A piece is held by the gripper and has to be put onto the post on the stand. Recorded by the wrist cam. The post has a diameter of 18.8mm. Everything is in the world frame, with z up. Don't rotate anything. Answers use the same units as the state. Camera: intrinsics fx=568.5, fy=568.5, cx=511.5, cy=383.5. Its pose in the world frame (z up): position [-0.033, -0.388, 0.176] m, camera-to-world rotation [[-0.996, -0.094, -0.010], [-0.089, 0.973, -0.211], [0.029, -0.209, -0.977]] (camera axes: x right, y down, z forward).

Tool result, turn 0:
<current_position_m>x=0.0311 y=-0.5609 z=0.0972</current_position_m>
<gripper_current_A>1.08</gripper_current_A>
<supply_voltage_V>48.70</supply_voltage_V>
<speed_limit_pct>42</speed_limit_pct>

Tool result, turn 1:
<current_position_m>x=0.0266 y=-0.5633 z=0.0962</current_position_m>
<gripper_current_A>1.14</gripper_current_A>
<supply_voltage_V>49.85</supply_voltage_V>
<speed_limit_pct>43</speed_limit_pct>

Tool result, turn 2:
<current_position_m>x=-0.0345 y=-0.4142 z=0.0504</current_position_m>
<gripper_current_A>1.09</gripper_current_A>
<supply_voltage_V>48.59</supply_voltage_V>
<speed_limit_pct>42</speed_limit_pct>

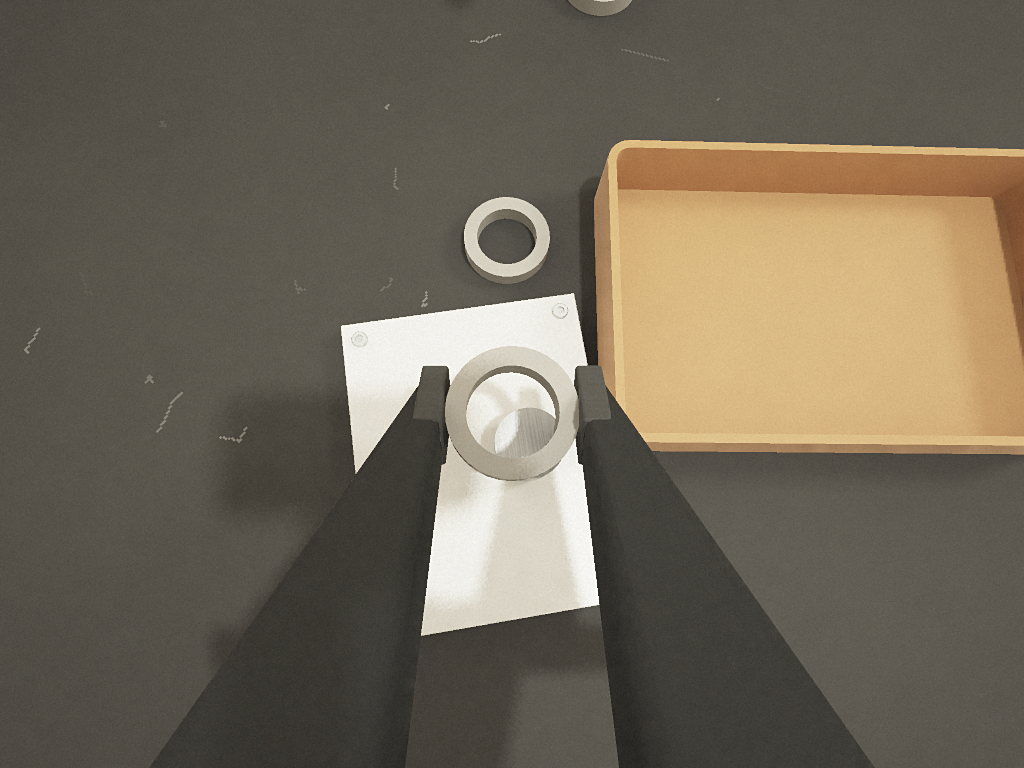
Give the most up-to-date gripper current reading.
1.09 A
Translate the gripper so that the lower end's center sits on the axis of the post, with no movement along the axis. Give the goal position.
x=-0.0406 y=-0.4121 z=0.0504
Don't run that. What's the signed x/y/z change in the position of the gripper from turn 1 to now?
x=-0.0611 y=0.1491 z=-0.0458
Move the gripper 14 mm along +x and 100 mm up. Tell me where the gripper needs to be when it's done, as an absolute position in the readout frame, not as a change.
x=-0.0205 y=-0.4142 z=0.1504
